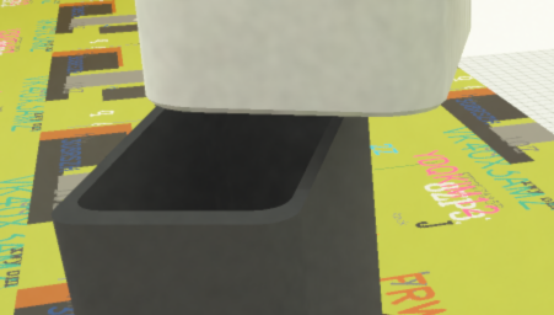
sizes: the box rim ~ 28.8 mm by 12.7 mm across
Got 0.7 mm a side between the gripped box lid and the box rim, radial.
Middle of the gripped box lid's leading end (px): (337, 58)
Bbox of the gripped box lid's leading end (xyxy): [126, 18, 474, 120]
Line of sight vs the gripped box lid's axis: 80°
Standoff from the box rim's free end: 2.7 mm
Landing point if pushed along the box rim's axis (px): (341, 98)
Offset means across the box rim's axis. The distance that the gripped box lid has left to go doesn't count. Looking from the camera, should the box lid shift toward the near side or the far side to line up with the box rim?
Near side
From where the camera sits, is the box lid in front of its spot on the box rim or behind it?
behind
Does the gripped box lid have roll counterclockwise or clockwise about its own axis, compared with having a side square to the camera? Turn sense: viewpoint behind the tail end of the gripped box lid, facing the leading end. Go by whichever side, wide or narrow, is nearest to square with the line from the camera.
Clockwise
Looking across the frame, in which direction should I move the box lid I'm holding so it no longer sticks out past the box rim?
To the left.
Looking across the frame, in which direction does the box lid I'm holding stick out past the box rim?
To the right.
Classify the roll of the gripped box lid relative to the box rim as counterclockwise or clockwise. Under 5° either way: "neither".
neither
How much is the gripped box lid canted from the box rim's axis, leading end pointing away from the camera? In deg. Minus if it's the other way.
-5
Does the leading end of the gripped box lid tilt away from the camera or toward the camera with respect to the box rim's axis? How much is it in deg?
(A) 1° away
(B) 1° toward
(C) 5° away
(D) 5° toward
D
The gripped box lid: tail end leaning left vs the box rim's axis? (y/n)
No
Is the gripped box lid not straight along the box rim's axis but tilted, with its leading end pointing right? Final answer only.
No
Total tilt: 5°
